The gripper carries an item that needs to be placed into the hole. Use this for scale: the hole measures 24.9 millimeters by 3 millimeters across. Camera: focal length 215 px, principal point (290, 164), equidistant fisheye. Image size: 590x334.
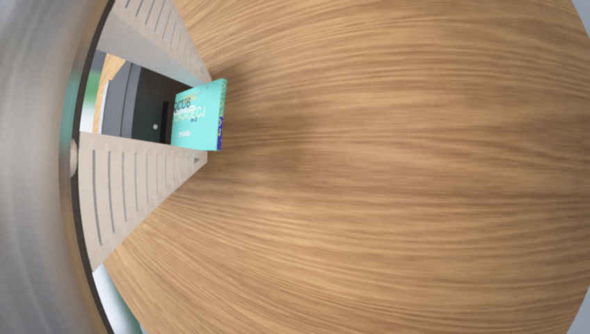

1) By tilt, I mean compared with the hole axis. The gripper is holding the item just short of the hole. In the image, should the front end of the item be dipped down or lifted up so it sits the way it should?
down
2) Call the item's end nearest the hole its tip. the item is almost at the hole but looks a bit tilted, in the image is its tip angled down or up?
its tip is angled up.
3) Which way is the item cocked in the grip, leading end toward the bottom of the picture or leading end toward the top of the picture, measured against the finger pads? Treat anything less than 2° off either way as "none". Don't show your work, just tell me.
up
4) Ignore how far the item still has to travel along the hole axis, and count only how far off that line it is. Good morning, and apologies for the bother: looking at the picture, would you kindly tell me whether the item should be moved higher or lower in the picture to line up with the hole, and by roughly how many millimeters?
Lower, by 1 mm
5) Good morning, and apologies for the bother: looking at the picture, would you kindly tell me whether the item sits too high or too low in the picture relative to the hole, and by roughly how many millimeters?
Too high, by 1 mm
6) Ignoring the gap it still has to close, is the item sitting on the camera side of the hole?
No
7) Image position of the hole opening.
(163, 127)
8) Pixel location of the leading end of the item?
(174, 122)
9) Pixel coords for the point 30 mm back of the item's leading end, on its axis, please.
(217, 114)
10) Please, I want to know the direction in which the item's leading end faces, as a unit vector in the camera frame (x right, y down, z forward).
[-0.86, -0.06, 0.51]
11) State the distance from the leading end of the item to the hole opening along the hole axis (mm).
8 mm
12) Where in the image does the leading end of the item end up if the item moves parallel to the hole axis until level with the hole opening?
(167, 124)
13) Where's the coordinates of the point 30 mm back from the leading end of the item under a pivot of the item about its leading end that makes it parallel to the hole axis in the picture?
(217, 110)
